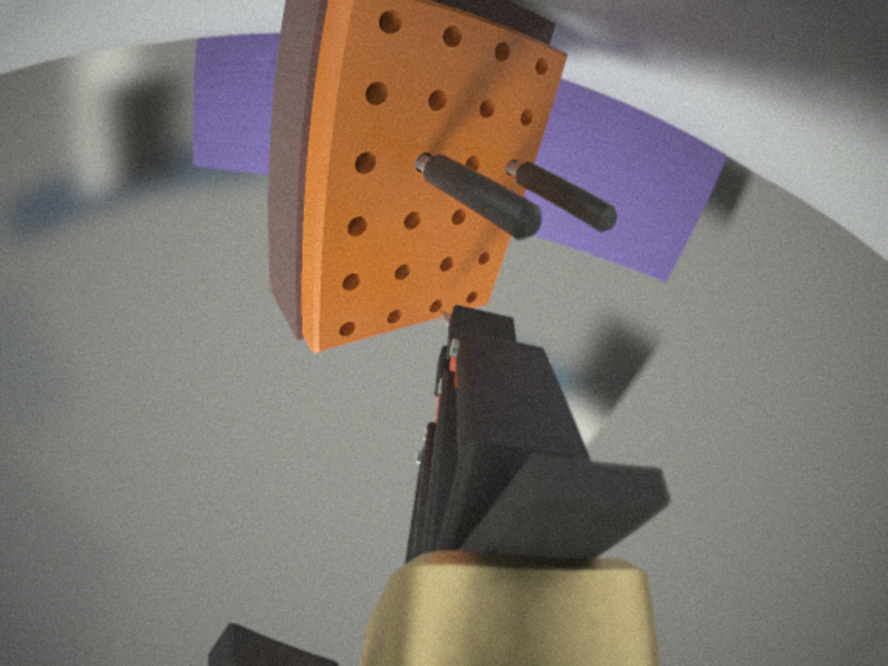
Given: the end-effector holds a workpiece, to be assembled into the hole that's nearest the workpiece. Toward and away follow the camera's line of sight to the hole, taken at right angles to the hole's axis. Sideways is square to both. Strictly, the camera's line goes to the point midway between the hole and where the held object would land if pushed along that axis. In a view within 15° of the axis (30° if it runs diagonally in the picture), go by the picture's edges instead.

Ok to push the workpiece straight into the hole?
Yes. It's lined up and straight, so push it straight in.
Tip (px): (440, 310)
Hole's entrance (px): (436, 306)
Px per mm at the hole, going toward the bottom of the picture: 2.4
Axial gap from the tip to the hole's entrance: 2.8 mm
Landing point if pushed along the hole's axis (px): (436, 306)
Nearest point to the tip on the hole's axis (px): (440, 309)
